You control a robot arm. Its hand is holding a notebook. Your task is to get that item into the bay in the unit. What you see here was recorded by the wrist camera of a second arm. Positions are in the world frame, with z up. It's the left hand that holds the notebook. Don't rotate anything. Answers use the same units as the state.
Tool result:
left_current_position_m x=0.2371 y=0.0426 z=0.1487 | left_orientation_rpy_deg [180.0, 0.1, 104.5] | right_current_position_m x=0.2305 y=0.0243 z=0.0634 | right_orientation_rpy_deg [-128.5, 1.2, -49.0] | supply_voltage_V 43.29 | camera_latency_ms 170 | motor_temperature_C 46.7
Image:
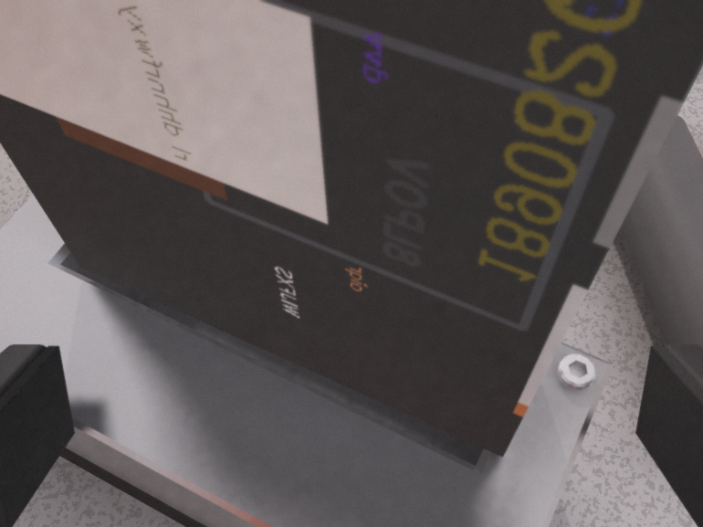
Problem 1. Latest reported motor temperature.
46.7 C

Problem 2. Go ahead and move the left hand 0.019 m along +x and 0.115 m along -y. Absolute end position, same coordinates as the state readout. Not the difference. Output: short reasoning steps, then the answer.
Now at x=0.2371 y=0.0426 z=0.1487
Move by x=0.0190 y=-0.1150 z=0.0000
x: 0.2371 + 0.0190 = 0.2561
y: 0.0426 - 0.1150 = -0.0724
z: 0.1487 + 0.0000 = 0.1487
So: x=0.2561 y=-0.0724 z=0.1487
